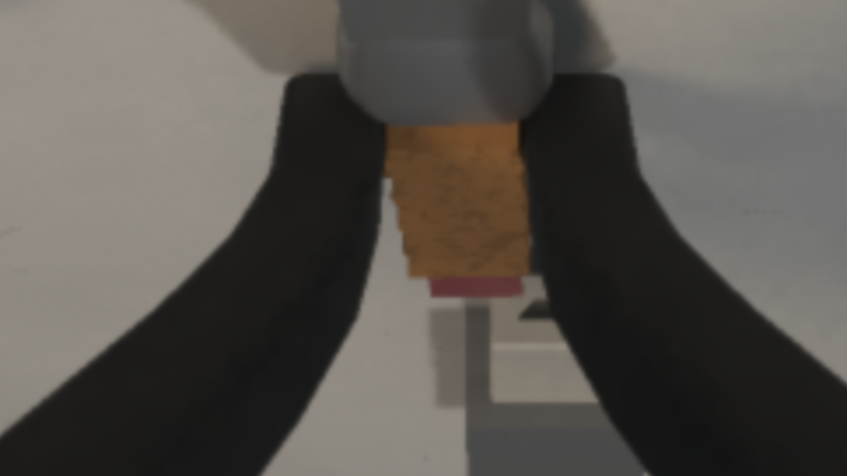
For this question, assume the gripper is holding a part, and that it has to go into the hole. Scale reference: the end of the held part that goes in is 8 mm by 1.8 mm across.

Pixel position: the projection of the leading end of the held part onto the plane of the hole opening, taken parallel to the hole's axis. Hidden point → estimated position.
[477, 301]
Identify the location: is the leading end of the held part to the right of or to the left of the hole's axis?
Left
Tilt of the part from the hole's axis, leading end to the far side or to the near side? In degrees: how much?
Near side, 0.8 degrees
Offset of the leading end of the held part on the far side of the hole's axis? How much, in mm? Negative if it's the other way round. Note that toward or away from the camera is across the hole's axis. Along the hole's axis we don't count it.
0.6
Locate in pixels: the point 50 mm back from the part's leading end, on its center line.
[450, 82]
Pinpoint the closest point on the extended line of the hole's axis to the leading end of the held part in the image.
[565, 296]
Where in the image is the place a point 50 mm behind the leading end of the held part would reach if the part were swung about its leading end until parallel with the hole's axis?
[469, 92]
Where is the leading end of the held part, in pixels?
[477, 287]
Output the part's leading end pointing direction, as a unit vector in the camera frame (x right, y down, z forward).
[0.05, 0.36, 0.93]
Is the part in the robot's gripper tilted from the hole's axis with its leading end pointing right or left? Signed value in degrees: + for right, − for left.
1.6
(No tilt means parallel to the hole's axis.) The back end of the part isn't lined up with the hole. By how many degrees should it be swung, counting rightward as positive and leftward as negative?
+1.6°
